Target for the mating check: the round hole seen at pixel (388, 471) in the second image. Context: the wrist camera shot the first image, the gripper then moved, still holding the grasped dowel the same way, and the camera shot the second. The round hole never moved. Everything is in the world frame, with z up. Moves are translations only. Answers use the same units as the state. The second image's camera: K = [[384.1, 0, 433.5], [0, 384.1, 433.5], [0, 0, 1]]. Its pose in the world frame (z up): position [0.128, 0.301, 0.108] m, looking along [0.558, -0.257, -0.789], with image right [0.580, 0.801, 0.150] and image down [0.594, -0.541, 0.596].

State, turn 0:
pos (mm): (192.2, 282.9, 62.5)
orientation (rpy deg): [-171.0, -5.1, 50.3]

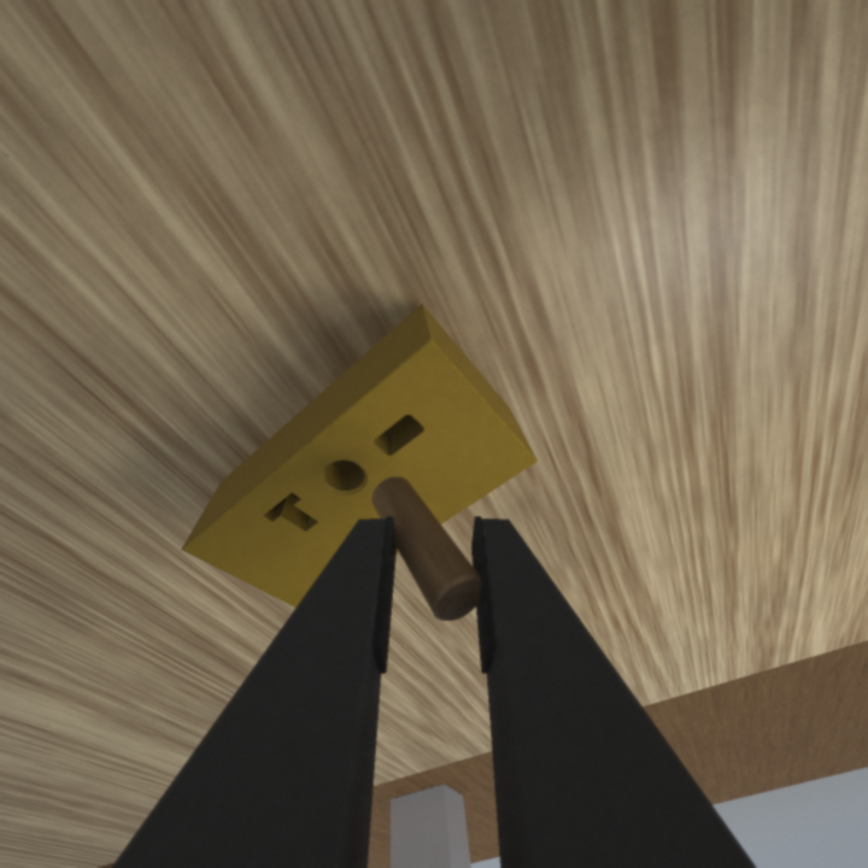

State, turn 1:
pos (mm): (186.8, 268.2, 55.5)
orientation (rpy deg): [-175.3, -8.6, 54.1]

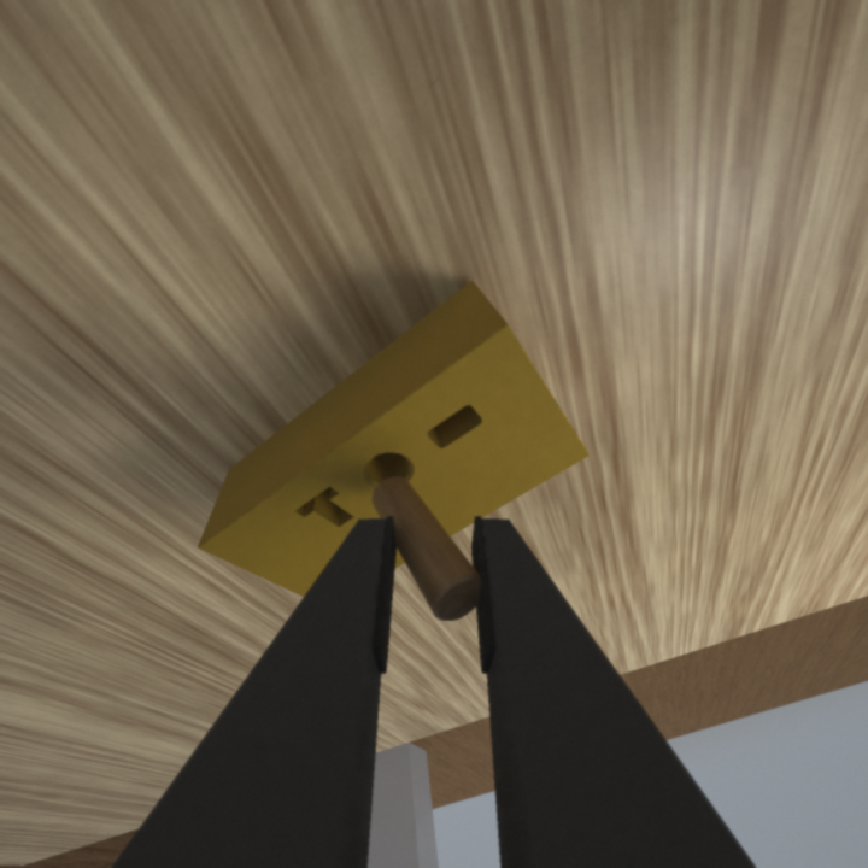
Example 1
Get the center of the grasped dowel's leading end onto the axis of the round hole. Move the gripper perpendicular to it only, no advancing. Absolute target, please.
(185.1, 269.3, 55.5)
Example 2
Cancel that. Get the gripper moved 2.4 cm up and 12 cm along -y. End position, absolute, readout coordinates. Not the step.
(186.8, 148.2, 79.5)
